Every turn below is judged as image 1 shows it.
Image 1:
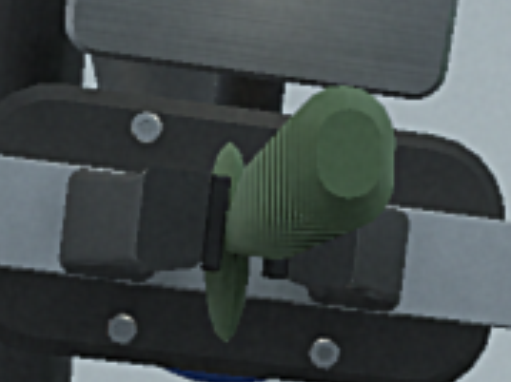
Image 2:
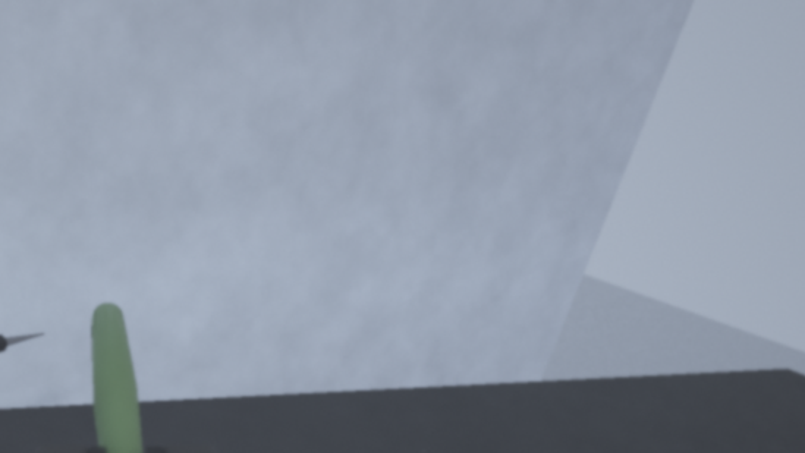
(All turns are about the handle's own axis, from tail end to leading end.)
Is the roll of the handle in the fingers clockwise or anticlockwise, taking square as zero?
Anticlockwise

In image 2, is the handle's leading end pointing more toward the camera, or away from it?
Away
